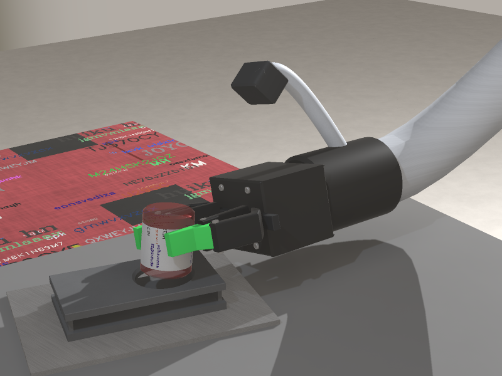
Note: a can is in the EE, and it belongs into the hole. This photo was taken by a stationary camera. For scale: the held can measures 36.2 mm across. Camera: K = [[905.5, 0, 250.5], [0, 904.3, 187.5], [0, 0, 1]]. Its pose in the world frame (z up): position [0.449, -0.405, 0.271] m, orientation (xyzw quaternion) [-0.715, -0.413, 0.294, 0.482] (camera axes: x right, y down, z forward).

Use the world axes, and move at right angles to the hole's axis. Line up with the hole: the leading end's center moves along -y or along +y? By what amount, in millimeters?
-y, 0.3 mm
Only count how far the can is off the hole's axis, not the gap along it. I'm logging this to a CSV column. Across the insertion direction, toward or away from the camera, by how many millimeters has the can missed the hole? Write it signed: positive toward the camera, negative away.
3.6
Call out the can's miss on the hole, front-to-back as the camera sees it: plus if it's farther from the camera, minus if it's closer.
-3.6 mm
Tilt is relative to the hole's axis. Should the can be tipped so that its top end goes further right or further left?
left
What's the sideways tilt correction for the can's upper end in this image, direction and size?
Left, 6°
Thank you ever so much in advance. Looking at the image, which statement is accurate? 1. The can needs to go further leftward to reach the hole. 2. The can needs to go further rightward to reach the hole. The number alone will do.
1
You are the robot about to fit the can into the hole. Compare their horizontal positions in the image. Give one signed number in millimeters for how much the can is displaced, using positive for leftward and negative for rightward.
-1.8 mm
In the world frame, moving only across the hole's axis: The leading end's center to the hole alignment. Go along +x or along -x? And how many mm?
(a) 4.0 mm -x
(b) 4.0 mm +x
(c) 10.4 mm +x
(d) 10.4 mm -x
a
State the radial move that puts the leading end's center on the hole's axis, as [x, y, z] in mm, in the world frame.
[-4.0, -0.3, 0.0]
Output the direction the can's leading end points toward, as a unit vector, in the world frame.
[0.05, -0.14, -0.99]
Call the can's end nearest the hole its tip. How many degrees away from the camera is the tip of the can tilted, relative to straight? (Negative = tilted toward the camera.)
-6°
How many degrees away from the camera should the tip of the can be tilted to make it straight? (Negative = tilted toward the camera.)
6°
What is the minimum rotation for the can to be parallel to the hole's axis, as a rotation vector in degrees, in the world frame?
[8, 3, 0]
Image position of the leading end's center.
[165, 271]
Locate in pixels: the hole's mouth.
[163, 274]
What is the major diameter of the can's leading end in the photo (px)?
46 px
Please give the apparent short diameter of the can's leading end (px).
16 px
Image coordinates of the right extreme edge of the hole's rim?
[192, 272]
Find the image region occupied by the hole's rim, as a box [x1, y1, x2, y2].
[134, 261, 192, 287]
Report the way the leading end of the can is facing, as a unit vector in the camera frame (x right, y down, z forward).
[-0.07, 0.96, 0.26]
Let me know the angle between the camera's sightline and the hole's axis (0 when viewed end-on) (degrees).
64°
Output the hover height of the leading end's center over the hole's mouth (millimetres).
4.2 mm
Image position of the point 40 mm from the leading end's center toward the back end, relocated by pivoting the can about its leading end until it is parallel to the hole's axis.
[162, 218]
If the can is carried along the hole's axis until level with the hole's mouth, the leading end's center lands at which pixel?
[166, 276]
